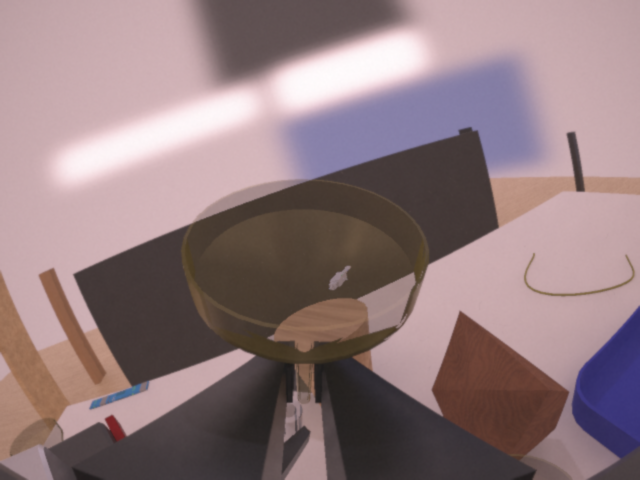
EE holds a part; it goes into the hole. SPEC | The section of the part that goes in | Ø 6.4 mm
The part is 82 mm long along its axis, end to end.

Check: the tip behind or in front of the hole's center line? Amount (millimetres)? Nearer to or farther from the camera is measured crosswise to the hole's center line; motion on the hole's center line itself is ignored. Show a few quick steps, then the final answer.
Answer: Tip at (304, 398), hole at (288, 410)
Gap along the axis ≈ 21.8 mm
Pushed straight in, it lands at (303, 418)
Its miss has a component of 8.8 px toward the viewer
Scale that way ≈ 1.87 px/mm
Offset = 8.8 / 1.87 = 4.7 mm
Answer: in front, 4.7 mm
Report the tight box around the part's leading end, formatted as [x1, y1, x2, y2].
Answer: [297, 393, 310, 404]
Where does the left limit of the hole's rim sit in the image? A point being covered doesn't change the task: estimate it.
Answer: (280, 410)
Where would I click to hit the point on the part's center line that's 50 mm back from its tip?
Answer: (304, 324)
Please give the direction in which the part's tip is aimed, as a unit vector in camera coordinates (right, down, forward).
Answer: [-0.04, 0.81, 0.58]
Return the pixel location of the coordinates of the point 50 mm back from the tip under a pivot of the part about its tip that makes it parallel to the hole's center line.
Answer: (304, 323)
